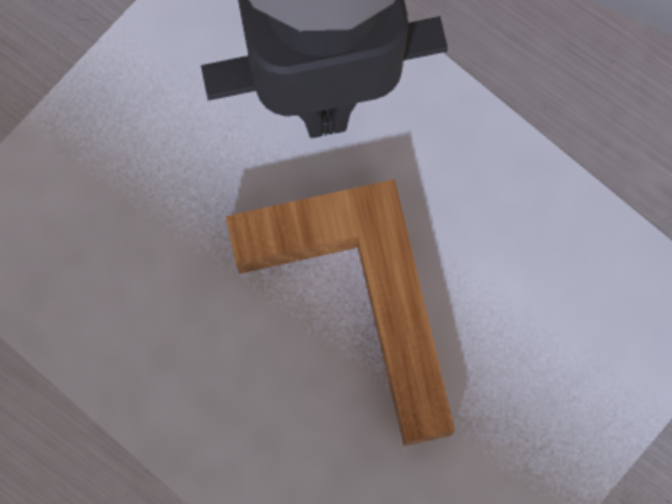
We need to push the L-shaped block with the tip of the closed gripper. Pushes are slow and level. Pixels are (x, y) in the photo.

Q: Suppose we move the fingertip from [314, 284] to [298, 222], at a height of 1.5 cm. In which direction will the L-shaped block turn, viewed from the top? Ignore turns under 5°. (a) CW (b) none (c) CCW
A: a

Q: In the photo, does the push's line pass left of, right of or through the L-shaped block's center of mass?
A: Left of it

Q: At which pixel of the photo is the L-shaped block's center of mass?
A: [364, 286]

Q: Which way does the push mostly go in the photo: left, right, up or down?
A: up
